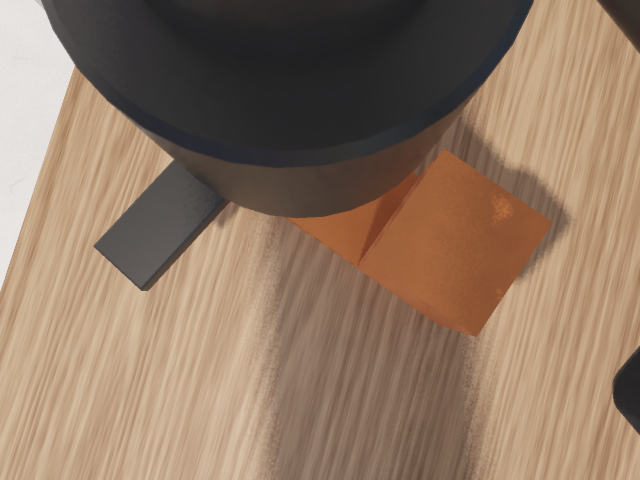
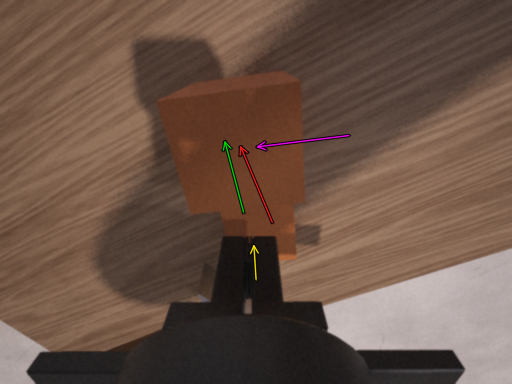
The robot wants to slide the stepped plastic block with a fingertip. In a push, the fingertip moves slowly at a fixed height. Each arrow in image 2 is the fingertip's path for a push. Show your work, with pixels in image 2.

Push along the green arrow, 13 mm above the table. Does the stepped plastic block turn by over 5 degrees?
Center of mass: (247, 160)
Path: (243, 212) to (225, 141)
Looking along the push, its line passes 9 mm left of the center of mass.
Pushing on the left turns it clockwise.
Answer: Yes
